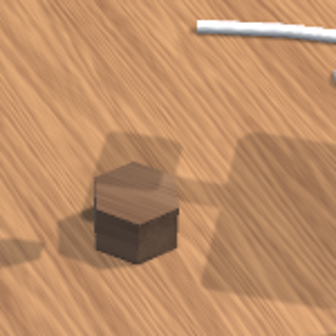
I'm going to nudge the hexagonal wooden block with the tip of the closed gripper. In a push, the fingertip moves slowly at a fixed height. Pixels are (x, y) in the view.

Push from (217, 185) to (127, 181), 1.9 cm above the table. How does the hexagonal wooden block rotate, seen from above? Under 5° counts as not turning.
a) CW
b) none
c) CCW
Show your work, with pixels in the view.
In the view, it goes mostly left.
The center of mass is at (135, 213). Projected to the push's height, it's at (136, 202).
The push's line passes above the center of mass.
Pushing left, above the center of mass, turns it counterclockwise.
Answer: c
